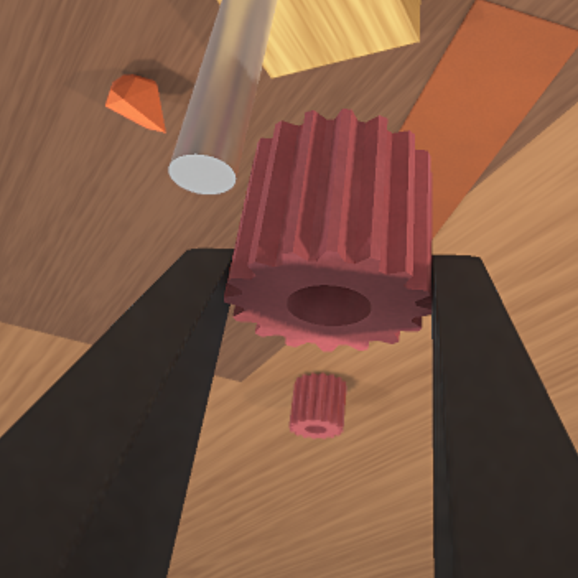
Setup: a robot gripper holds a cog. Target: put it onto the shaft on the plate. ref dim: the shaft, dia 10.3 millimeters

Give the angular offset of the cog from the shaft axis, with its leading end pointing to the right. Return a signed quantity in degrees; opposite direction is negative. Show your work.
Leading end at [343, 168]
20 mm back along its center line: [330, 289]
If it were straight, that would be at [330, 289]
The difference has a component of 0.0 px to the right
At about 7.56 px/mm, that's 0.0 / 7.56 = 0.0 mm
Its rear end leans asin(0.0 / 20) = 0° that way
Answer: 0
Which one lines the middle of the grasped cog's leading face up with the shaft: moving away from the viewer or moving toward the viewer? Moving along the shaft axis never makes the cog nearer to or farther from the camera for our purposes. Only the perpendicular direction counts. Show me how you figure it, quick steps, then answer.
Leading end at [343, 168], shaft at [202, 175]
Gap along the axis ≈ 1.1 mm
Pushed straight on, it lands at [344, 162]
Its miss has a component of 35.0 px toward the viewer
Scale that way ≈ 3.9 px/mm
Offset = 35.0 / 3.9 = 9.0 mm
Answer: away
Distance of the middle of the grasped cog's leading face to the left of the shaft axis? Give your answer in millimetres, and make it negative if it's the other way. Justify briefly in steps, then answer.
Leading end at [343, 168], shaft at [202, 175]
Gap along the axis ≈ 1.1 mm
Pushed straight on, it lands at [344, 162]
Its miss has a component of 136.9 px to the right
Scale that way ≈ 6.57 px/mm
Offset = 136.9 / 6.57 = 20.8 mm
Answer: -20.8
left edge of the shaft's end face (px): [168, 169]
